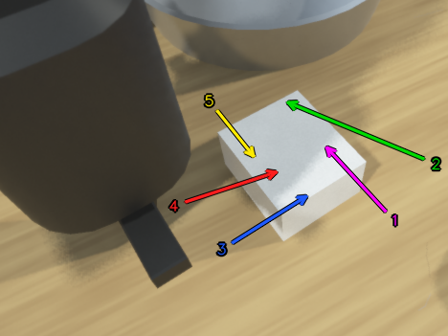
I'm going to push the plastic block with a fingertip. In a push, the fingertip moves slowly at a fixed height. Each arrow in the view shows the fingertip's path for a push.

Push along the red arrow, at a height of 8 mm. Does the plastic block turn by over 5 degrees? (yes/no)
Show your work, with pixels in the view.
The push goes from (186, 201) to (275, 172).
In the view, it goes mostly right.
The center of mass is at (290, 162). Projected to the push's height, it's at (290, 167).
The push's line passes through the center of mass.
Pushing right, through the center of mass, slides it with almost no turn.
Answer: no
